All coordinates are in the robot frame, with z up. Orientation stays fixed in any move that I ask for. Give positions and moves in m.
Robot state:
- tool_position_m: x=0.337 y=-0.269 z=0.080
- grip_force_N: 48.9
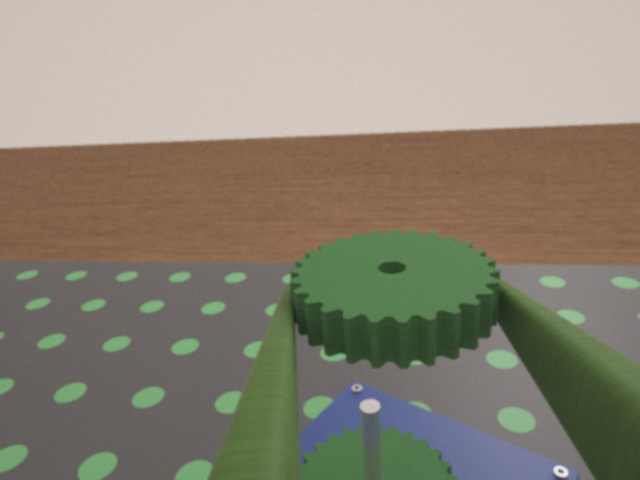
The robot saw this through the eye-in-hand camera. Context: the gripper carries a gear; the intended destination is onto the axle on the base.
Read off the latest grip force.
48.9 N
